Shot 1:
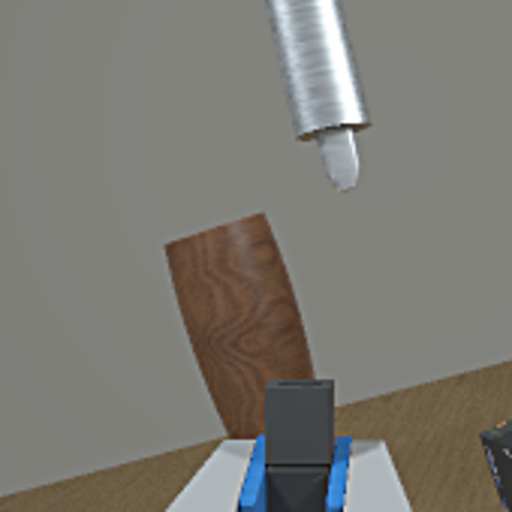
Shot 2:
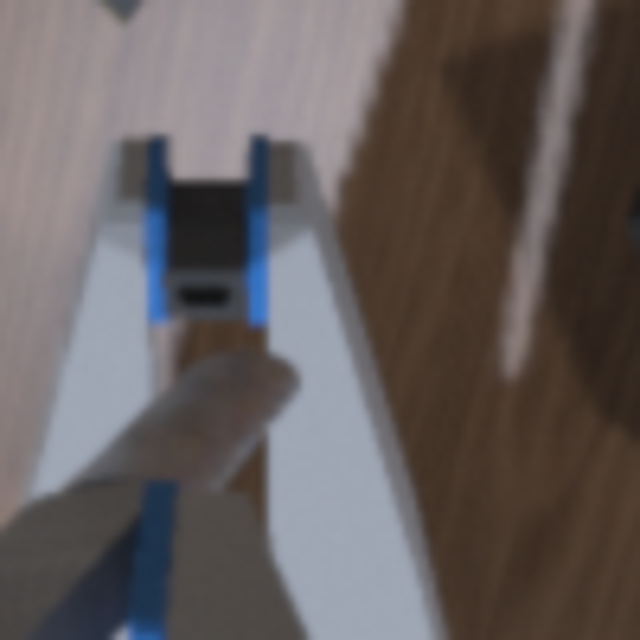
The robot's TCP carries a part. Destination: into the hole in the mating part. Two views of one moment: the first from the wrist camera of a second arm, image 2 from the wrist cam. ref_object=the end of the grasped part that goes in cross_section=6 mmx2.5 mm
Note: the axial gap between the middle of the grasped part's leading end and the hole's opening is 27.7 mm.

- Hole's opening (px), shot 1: (300, 383)
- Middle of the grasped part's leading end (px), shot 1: (348, 189)
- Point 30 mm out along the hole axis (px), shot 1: (299, 176)
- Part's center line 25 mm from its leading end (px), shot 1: (312, 42)
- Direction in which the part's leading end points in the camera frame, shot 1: [0.23, 0.93, -0.28]
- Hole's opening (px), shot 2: (204, 294)
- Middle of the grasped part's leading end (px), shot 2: (262, 359)
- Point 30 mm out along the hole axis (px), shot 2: (194, 448)
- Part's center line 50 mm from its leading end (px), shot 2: (94, 539)
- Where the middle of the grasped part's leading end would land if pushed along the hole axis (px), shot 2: (263, 226)
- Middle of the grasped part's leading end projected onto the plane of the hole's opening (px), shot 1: (349, 370)

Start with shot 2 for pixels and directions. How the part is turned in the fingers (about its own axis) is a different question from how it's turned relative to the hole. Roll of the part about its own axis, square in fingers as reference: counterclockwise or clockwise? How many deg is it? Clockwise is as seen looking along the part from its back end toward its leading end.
Unclear from this view: probably between 8° clockwise and 22° counterclockwise. I'd look again from closer, or from another side.

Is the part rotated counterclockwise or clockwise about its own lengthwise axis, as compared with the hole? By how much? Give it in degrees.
Can't tell exactly from this view: probably between 7° counterclockwise and 38° counterclockwise. I'd look again from closer, or from another side.

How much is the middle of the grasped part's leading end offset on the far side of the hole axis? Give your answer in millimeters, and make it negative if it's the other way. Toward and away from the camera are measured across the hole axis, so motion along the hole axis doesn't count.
-8.6

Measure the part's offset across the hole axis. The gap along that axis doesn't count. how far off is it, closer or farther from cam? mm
closer, 8.6 mm

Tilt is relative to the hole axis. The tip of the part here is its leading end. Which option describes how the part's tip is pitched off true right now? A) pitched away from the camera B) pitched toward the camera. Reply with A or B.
A

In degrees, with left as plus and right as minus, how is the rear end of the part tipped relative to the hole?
+15°

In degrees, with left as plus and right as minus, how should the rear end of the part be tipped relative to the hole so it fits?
-15°

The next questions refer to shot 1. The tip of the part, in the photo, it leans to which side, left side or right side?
right
